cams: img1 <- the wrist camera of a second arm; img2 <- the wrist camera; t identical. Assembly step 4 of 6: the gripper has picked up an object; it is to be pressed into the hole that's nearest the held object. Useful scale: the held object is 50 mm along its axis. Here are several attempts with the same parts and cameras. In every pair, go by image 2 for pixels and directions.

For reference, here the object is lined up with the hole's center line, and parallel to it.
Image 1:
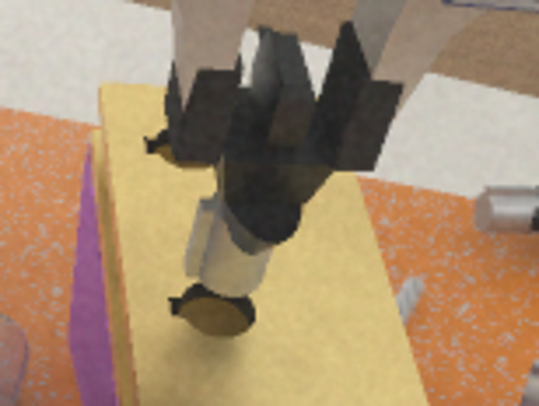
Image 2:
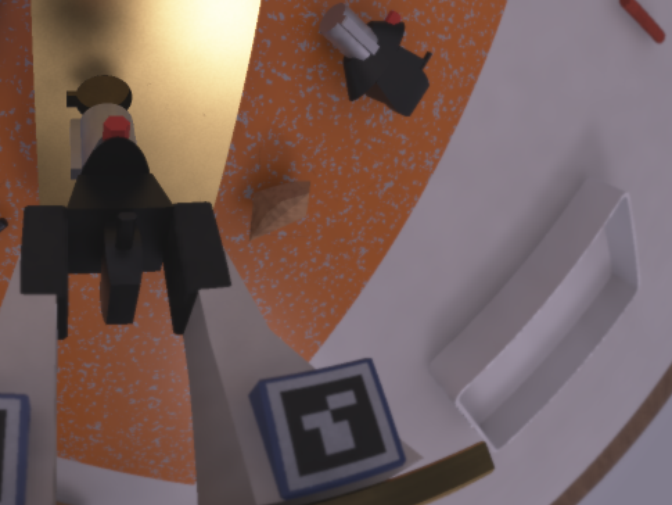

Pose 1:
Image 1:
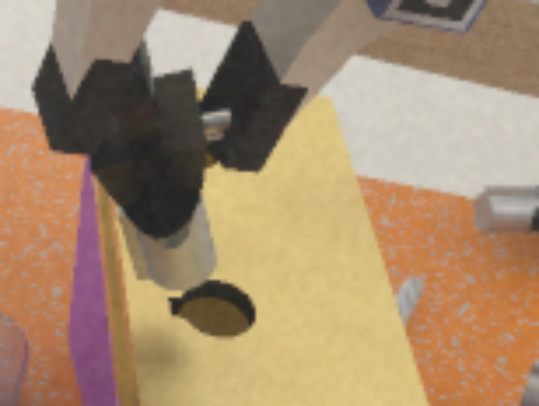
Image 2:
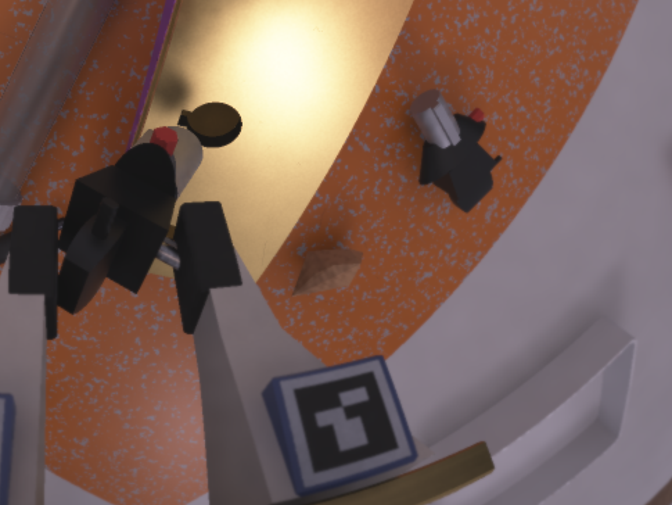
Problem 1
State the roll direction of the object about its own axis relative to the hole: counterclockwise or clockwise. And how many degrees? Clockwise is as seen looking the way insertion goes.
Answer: 1° clockwise
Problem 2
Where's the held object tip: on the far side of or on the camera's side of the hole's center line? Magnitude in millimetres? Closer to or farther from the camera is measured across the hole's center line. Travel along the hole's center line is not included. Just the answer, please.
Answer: 2.2 mm to the camera's side
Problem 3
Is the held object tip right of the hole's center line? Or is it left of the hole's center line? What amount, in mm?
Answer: 9.0 mm left
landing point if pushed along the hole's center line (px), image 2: (179, 119)
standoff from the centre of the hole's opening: 12.1 mm

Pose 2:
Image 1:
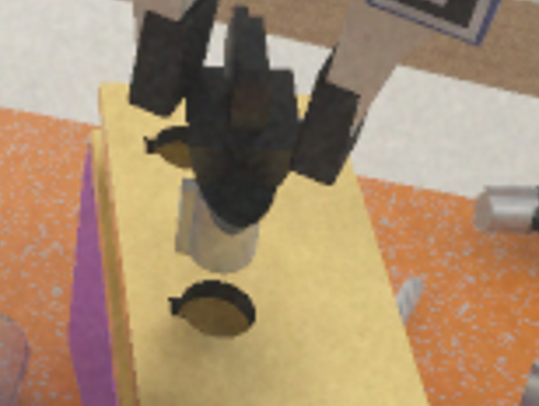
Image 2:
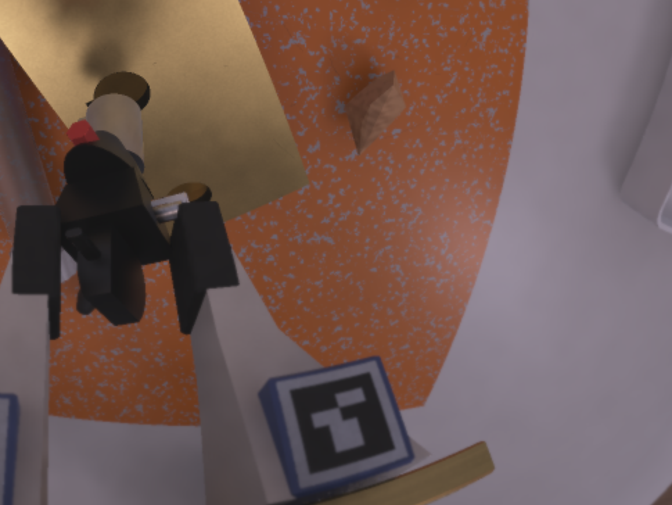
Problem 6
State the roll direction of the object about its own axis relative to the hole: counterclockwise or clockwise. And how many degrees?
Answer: 4° clockwise
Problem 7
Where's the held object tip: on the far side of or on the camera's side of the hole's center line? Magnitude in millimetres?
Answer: 3.8 mm to the camera's side
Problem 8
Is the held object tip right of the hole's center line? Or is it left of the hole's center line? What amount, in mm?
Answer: 2.7 mm left
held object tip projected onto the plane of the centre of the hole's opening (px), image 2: (110, 85)
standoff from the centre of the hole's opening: 11.6 mm

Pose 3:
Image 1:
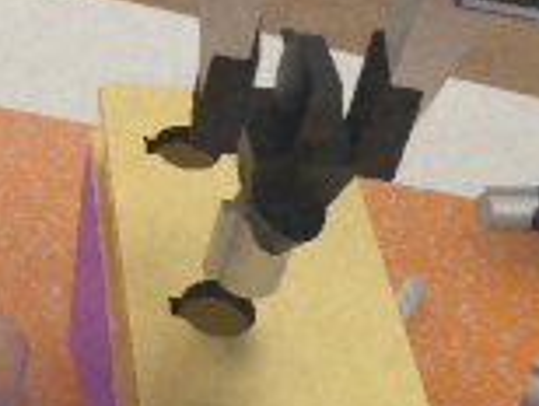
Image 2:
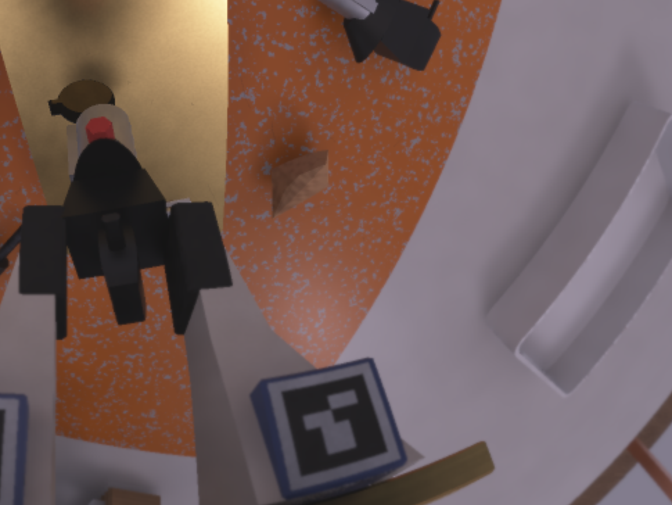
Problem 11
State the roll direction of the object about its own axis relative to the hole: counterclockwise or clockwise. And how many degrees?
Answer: 1° counterclockwise
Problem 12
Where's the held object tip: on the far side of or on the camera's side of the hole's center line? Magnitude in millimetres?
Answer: 0.5 mm to the camera's side
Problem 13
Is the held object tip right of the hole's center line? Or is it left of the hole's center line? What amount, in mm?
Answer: 3.7 mm right
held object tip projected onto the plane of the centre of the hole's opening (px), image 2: (100, 100)
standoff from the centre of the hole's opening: 9.1 mm

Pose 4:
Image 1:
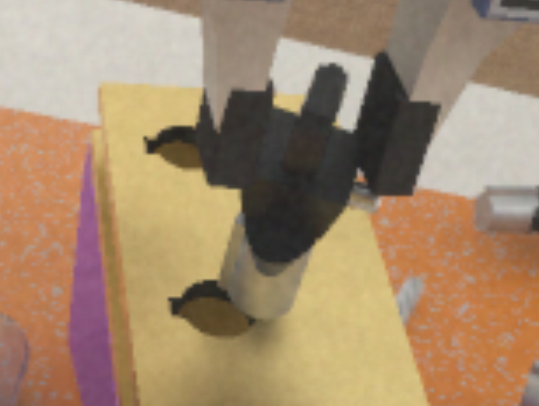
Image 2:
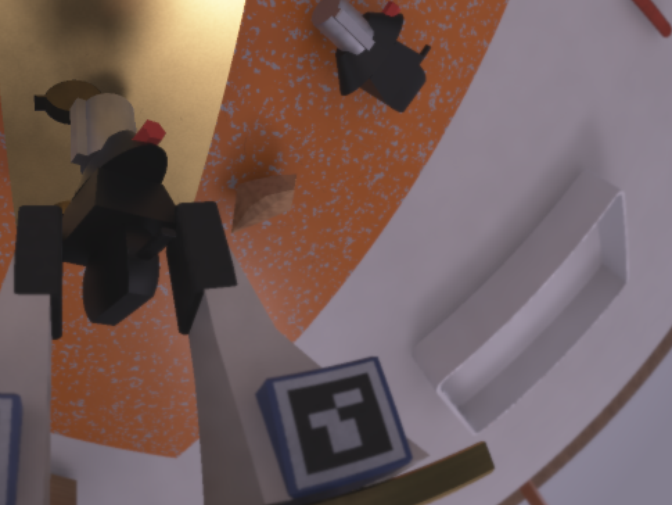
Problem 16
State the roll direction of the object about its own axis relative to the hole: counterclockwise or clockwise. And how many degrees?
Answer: 24° clockwise
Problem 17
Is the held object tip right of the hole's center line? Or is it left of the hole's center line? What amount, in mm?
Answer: 7.6 mm right
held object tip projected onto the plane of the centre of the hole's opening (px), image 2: (105, 102)
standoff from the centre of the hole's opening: 3.6 mm

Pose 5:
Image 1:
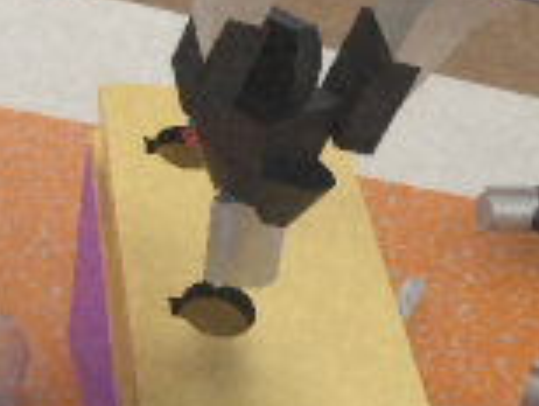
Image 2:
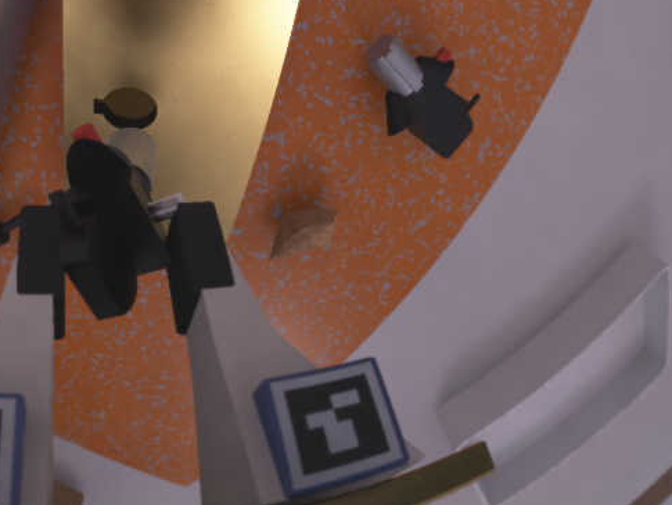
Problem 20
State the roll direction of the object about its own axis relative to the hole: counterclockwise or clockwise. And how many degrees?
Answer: 31° counterclockwise
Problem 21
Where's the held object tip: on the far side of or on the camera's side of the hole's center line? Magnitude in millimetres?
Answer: 2.1 mm to the far side
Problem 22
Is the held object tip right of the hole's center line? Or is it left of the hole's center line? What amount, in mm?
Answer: 2.0 mm right
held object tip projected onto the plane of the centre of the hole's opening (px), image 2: (136, 116)
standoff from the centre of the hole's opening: 12.6 mm
